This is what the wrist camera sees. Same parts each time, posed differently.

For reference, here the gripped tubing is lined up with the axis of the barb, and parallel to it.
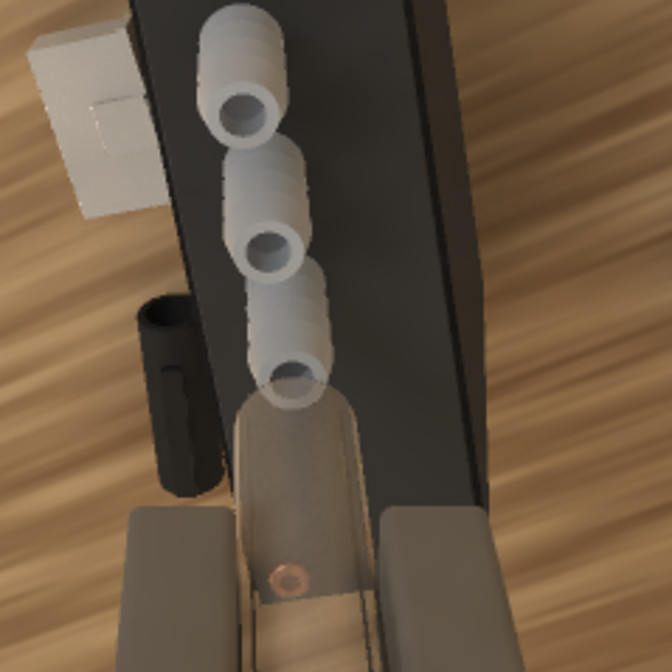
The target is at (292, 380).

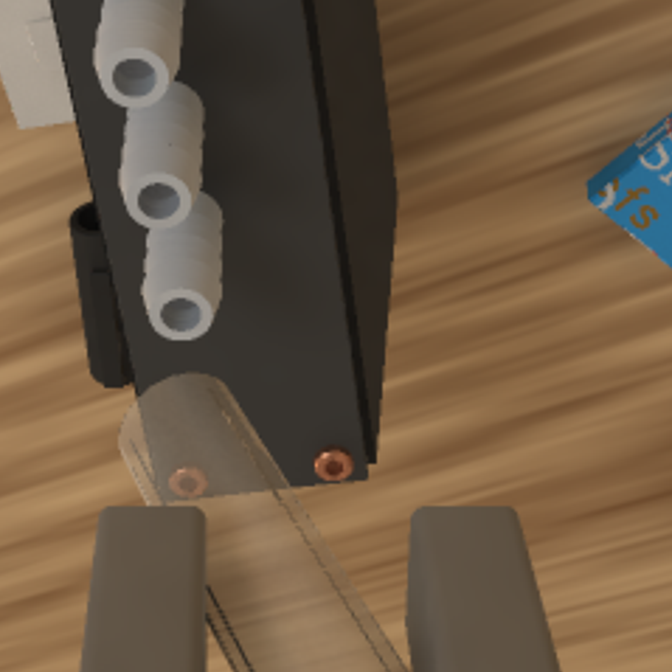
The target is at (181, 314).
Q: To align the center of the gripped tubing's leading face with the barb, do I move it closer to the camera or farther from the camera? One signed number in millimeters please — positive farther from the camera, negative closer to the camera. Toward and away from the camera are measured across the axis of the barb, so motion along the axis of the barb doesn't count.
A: +5.5
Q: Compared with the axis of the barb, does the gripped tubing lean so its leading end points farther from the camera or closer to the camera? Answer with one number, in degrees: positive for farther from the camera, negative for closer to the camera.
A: +2
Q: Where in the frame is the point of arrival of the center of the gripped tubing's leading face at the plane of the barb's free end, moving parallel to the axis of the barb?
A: (183, 282)
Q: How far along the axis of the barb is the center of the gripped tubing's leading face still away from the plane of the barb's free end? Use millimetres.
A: 28.5 mm

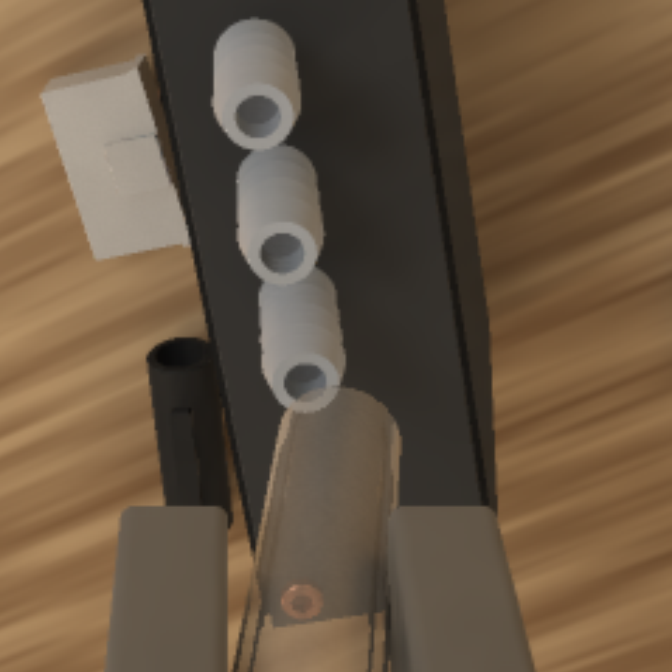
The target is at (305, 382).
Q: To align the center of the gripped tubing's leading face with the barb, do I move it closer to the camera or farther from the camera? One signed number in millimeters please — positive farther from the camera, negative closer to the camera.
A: +0.3
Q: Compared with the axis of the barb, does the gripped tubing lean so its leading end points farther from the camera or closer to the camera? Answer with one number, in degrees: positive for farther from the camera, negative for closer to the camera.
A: 0
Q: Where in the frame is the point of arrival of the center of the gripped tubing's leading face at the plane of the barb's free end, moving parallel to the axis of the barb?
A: (331, 378)
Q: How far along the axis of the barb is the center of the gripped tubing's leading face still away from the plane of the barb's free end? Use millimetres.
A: 14.3 mm

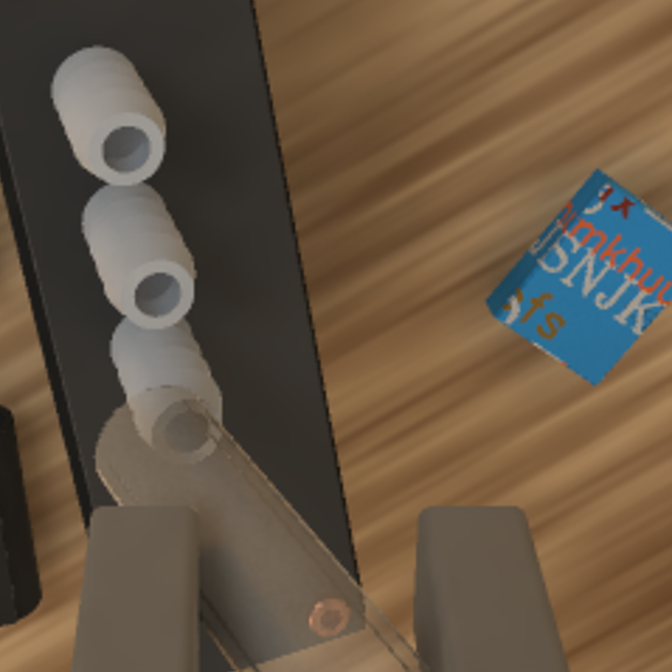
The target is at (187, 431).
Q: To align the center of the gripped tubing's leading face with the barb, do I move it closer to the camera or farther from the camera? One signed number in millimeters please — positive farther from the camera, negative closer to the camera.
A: +2.5
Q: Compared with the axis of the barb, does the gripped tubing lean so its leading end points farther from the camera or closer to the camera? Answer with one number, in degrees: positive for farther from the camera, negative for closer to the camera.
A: -11
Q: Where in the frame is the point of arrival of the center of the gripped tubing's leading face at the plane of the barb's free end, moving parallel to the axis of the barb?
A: (147, 429)
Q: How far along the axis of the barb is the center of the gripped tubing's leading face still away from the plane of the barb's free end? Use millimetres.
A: 2.2 mm

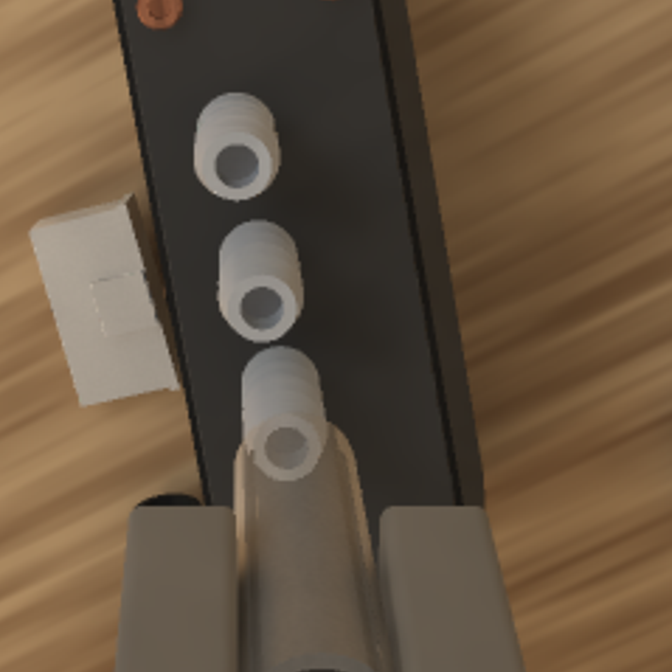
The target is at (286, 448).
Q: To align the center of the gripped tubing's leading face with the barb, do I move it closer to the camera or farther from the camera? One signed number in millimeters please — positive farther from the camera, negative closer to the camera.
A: +1.7
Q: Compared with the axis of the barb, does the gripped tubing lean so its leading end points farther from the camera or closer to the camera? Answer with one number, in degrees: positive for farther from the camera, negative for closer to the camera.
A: -3
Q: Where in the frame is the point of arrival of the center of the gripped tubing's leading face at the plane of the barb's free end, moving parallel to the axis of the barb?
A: (291, 435)
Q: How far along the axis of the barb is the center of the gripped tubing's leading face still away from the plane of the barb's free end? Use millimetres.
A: 10.7 mm

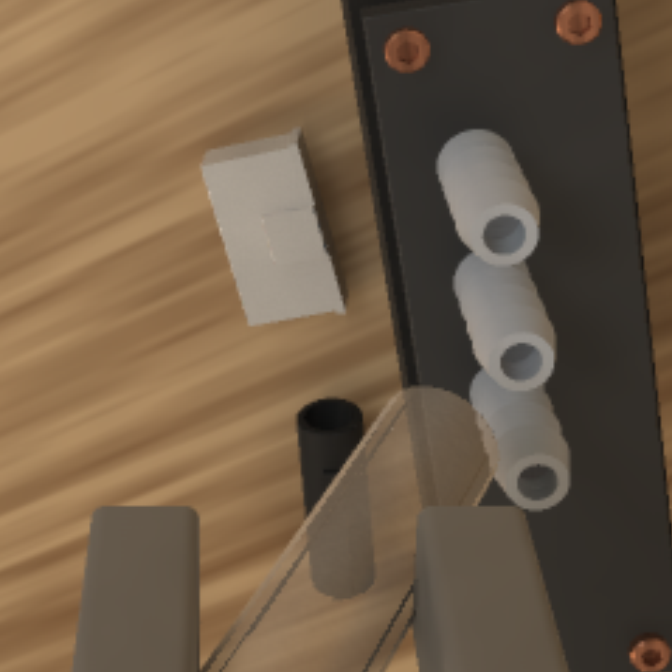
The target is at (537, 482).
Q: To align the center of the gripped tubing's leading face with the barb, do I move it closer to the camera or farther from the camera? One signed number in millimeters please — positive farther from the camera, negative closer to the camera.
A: +25.1
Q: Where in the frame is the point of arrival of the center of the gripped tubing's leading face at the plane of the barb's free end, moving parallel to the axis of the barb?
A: (417, 348)
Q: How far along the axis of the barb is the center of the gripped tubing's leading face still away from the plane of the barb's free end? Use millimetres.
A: 22.0 mm

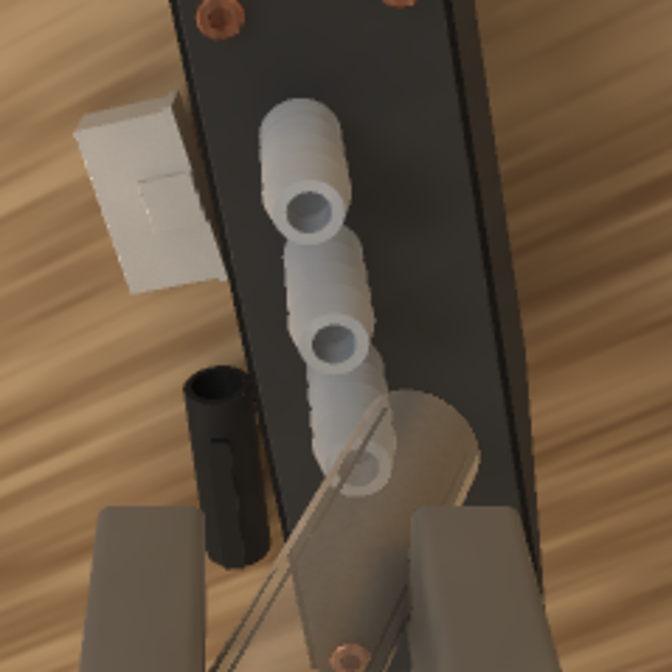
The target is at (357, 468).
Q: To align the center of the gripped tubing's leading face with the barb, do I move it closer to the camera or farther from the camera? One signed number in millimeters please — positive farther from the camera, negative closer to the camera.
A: +11.4
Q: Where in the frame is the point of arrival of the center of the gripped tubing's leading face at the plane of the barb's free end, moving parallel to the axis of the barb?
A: (408, 385)
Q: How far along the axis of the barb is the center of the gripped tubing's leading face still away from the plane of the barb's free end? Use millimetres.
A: 12.6 mm
